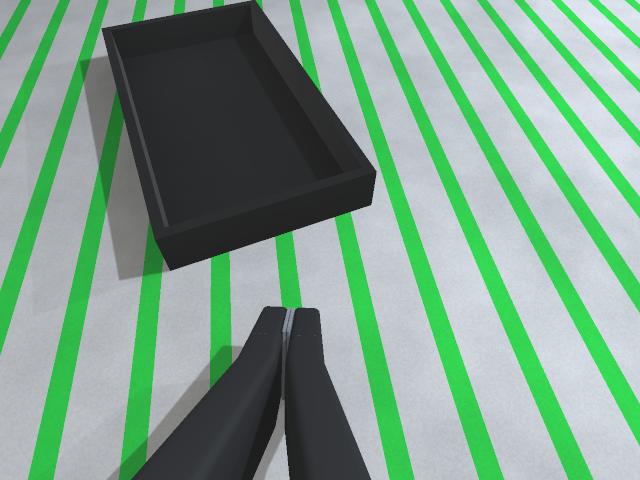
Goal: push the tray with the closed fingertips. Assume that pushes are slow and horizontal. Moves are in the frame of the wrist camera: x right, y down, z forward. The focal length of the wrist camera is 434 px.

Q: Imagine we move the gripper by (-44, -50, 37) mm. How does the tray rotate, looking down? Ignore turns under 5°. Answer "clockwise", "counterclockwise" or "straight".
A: clockwise

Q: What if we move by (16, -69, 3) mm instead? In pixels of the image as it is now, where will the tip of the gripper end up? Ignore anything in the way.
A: (342, 114)
